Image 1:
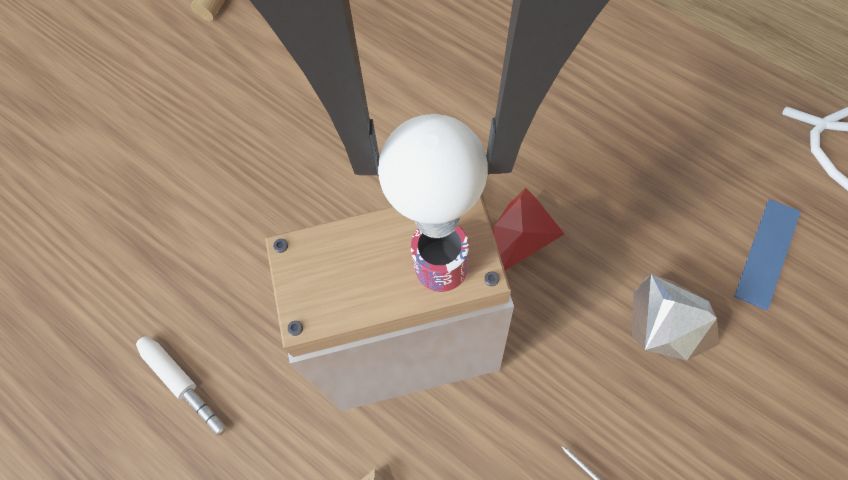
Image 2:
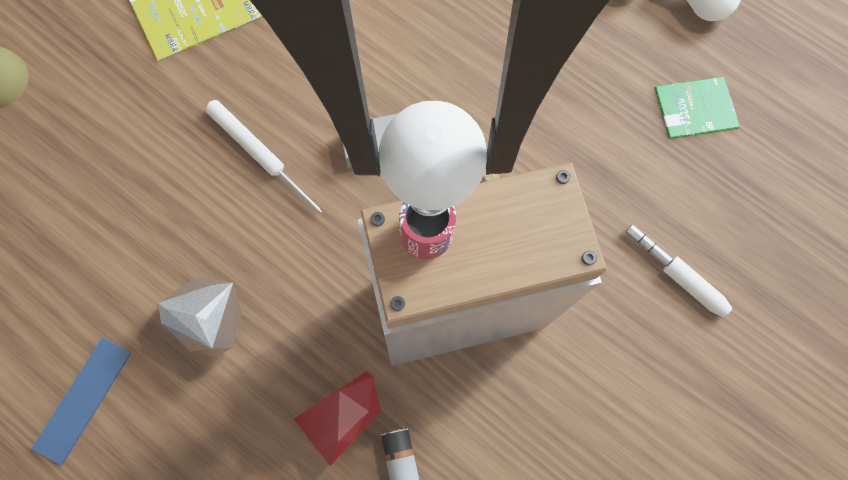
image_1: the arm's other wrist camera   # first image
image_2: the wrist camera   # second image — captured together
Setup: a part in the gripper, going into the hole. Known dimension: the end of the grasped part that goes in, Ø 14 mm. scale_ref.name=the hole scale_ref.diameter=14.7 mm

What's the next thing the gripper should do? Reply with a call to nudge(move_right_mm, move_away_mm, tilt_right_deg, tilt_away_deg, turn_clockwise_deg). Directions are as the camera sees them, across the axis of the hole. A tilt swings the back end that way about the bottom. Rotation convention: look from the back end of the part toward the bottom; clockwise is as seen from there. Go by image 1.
nudge(-0.1, -0.2, 0, 0, 0)
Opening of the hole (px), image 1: (439, 245)
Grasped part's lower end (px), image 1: (437, 218)
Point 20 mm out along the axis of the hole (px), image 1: (437, 220)
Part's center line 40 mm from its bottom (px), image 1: (431, 152)
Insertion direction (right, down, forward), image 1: [0.06, 0.38, 0.92]
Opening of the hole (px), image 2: (427, 216)
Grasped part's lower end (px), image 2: (429, 195)
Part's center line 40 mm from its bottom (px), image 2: (433, 142)
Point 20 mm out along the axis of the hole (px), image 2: (429, 196)
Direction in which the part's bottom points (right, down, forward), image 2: [-0.02, 0.28, 0.96]
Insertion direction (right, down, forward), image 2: [-0.02, 0.28, 0.96]
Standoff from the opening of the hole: 21.3 mm
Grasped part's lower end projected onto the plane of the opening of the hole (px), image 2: (427, 217)
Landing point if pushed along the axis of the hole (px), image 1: (439, 244)
